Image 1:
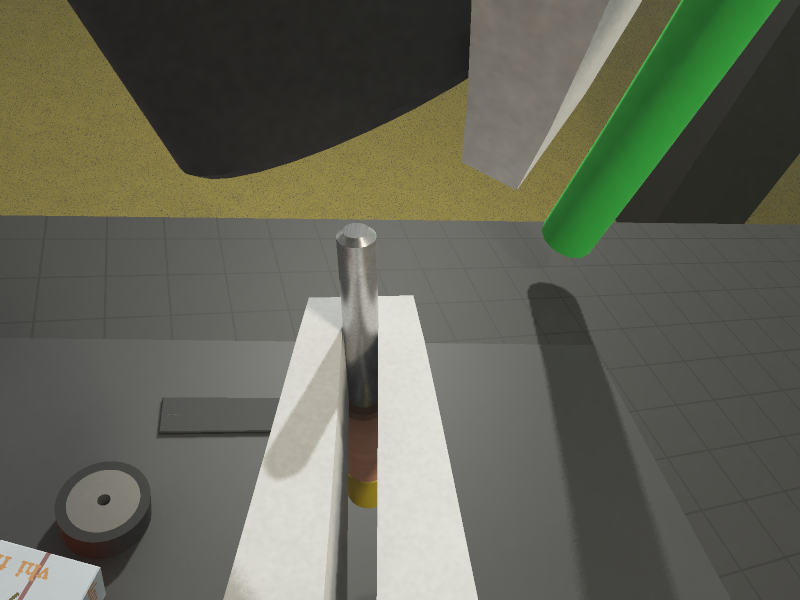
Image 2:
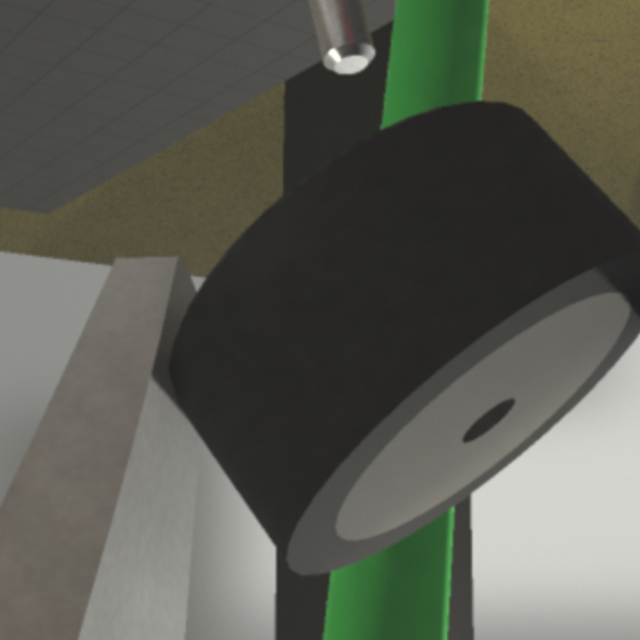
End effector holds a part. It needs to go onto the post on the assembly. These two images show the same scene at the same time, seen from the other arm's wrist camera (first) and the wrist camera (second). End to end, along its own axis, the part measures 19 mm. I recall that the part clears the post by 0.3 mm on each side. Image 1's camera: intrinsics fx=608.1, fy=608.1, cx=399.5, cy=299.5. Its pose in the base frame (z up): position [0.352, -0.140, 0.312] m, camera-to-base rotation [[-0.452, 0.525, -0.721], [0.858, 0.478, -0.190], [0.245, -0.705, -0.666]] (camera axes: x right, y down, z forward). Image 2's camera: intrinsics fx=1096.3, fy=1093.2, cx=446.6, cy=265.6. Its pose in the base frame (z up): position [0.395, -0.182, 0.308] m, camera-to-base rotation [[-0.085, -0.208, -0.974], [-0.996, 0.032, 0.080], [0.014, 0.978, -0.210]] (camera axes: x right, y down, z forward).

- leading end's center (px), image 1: (364, 72)
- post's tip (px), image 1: (355, 230)
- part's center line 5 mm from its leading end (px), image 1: (342, 23)
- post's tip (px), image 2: (351, 64)
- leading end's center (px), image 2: (363, 266)
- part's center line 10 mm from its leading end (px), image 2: (427, 345)
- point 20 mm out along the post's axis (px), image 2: (396, 248)
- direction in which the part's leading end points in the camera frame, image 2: [-0.60, -0.71, 0.36]
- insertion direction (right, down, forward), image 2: [-0.24, -0.92, 0.30]
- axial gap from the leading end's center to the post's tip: 21.5 mm
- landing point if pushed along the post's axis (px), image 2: (315, 64)
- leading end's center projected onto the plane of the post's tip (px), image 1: (370, 245)
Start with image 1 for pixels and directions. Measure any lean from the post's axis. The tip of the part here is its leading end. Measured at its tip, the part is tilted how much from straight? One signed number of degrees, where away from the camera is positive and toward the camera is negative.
-9°
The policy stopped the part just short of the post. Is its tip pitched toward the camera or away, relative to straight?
Its tip is pitched toward the camera.
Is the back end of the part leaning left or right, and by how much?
Left, 23°
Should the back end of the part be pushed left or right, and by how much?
Right, 23°
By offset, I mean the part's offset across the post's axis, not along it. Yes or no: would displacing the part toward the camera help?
No
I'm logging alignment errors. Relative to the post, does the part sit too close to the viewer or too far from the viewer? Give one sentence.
It sits too close to the viewer.
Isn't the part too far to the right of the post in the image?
Yes
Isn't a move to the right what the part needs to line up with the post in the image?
No
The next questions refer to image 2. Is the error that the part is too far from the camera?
No
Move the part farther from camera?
Yes
